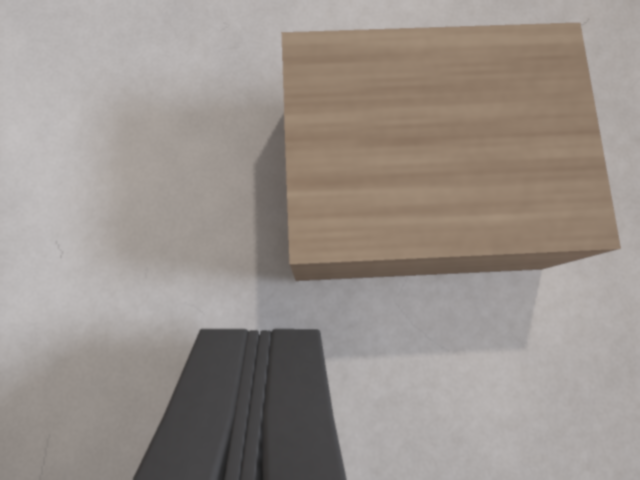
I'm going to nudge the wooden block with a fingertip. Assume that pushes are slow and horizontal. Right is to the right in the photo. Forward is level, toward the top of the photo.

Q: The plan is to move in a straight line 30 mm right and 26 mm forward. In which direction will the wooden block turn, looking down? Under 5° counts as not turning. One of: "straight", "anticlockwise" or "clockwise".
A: straight

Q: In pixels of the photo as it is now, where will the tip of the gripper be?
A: (404, 244)
